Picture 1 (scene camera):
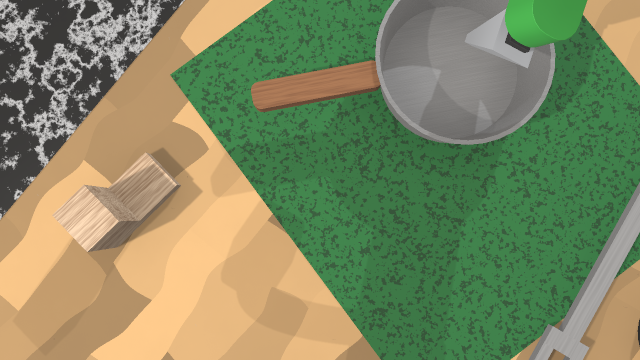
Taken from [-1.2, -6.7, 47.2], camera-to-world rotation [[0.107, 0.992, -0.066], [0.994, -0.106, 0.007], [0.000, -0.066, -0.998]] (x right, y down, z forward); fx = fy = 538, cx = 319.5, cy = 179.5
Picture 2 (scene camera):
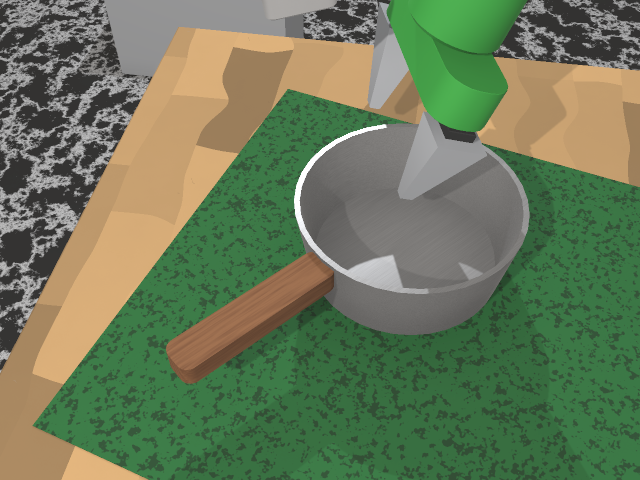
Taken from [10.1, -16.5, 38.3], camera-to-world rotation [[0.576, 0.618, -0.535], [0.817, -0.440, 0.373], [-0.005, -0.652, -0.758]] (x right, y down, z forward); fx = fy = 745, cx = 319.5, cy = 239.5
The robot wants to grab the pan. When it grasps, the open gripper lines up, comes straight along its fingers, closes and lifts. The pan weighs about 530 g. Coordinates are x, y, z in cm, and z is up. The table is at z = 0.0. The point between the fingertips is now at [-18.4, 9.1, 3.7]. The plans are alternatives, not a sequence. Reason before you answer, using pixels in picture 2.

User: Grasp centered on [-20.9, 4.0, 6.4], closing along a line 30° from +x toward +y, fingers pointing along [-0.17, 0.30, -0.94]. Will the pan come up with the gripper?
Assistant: Open fingertips: [247, 108] and [366, 145]
Their height above the table: 6.4 cm
Way in: clear.
Between the pads: nothing. They close 1.0 cm short of it.
Answer: No.

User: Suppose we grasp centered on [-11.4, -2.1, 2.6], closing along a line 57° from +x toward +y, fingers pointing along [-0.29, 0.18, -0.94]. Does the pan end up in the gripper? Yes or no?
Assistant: Open fingertips: [239, 305] and [385, 300]
Their height above the table: 2.6 cm
Way in: a finger hits the pan at [398, 290].
Answer: No
